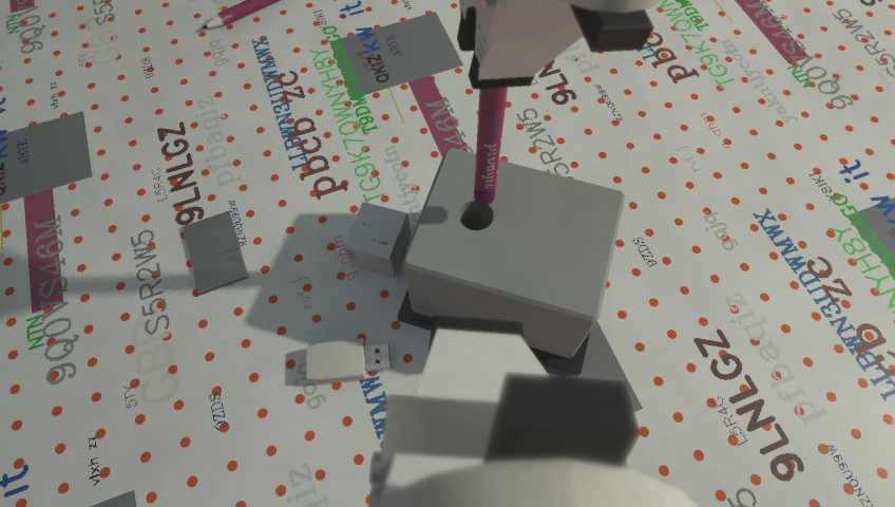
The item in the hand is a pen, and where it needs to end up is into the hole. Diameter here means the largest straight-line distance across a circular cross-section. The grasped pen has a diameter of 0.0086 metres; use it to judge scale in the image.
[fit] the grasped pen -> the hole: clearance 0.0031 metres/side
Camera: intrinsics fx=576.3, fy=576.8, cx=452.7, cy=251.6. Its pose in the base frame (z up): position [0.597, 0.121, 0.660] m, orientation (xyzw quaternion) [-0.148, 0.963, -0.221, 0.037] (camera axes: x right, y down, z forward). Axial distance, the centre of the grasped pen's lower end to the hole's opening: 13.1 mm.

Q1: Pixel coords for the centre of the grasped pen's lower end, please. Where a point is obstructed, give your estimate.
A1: (484, 197)
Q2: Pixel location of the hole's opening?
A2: (476, 215)
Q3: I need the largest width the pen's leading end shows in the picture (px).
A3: 16 px
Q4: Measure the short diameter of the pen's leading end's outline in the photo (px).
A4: 14 px
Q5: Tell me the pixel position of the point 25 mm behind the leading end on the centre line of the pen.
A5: (487, 162)
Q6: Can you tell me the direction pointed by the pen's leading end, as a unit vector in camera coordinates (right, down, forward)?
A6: [0.00, 0.43, 0.90]
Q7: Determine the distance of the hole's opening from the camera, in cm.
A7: 24.8 cm
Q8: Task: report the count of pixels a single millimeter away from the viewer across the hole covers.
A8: 2.0
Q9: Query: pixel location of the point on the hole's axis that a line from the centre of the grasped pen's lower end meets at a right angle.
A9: (477, 199)
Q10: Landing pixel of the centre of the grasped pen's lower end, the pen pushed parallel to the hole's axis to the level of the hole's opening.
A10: (482, 213)
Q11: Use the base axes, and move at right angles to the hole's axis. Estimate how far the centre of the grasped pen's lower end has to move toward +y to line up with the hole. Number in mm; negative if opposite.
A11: 1.8
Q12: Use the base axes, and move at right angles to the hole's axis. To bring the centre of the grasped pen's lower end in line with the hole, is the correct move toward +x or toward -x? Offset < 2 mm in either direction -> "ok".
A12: +x
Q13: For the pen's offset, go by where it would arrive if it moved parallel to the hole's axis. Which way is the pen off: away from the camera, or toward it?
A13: away
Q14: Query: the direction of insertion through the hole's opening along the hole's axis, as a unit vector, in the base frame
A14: [0.00, 0.00, -1.00]
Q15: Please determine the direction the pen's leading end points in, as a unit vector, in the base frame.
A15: [0.00, -0.01, -1.00]
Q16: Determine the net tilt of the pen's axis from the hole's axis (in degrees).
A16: 0 deg
